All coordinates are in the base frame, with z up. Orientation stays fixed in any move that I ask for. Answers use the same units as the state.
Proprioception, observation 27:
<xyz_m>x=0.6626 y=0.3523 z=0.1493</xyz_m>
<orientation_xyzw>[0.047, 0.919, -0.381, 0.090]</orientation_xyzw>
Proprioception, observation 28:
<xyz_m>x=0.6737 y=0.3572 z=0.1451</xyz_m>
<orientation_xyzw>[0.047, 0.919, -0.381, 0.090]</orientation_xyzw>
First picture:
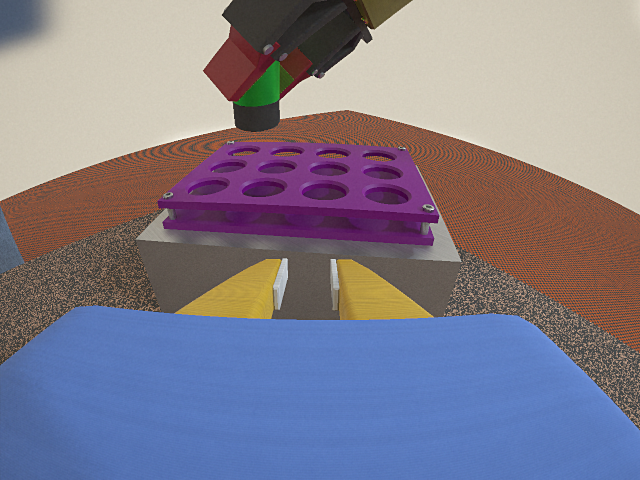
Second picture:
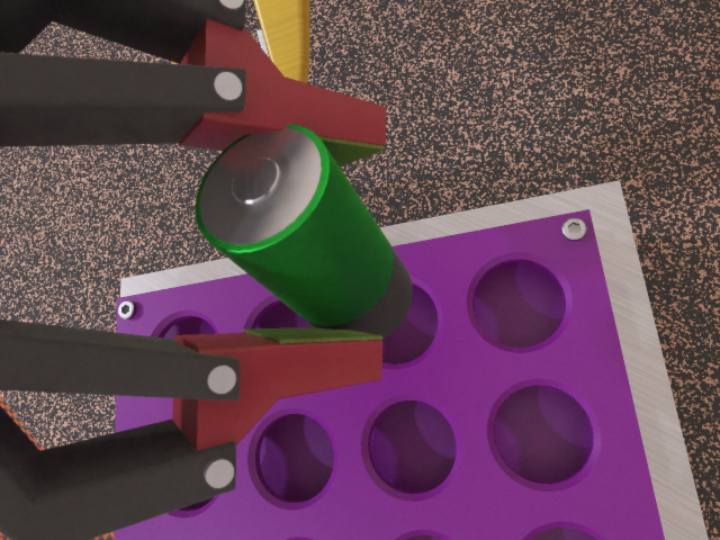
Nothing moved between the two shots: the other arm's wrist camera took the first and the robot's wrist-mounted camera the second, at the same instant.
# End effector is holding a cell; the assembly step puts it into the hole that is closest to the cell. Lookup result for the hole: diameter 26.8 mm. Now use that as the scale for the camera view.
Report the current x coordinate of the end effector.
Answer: 0.6737 m
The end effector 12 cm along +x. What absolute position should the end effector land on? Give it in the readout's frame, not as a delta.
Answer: x=0.7937 y=0.3572 z=0.1451
